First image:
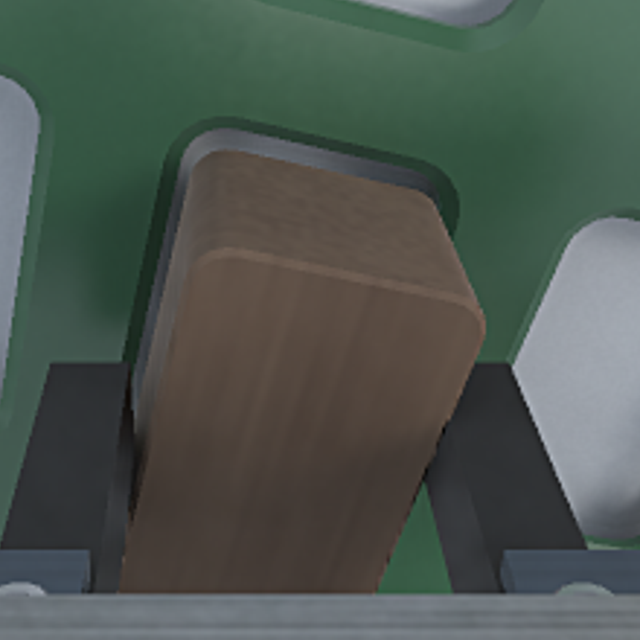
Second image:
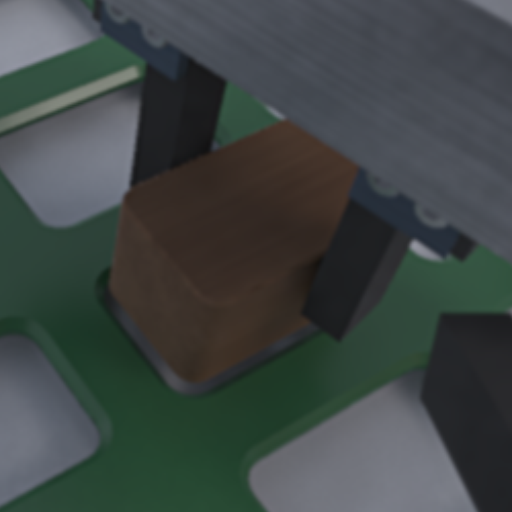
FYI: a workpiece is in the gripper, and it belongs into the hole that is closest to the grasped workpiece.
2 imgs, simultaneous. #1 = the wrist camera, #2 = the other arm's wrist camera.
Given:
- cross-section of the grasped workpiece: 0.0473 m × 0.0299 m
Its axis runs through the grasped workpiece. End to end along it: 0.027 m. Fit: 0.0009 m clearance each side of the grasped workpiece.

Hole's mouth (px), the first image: (271, 335)
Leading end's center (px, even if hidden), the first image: (273, 341)
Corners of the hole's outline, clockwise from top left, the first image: (189, 123), (455, 184), (336, 503), (114, 462)
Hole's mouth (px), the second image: (236, 288)
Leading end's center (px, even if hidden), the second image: (237, 286)
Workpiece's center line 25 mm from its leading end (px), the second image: (264, 205)
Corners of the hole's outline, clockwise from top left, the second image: (94, 282), (279, 193), (376, 293), (185, 399)
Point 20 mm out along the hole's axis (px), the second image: (256, 224)
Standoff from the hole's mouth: 1.1 mm
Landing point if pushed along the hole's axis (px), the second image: (236, 289)
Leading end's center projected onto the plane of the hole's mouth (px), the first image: (272, 336)
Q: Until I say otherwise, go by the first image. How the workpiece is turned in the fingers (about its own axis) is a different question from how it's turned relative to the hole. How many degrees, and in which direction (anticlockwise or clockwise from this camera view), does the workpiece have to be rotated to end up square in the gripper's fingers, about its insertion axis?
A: 13.4°, anticlockwise
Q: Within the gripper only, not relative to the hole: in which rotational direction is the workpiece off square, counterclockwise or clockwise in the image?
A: Clockwise
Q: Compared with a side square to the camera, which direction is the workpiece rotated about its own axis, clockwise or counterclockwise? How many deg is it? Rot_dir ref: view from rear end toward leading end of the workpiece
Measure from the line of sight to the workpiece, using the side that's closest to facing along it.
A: Clockwise, 19.1°
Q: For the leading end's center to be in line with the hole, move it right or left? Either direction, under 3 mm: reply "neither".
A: neither
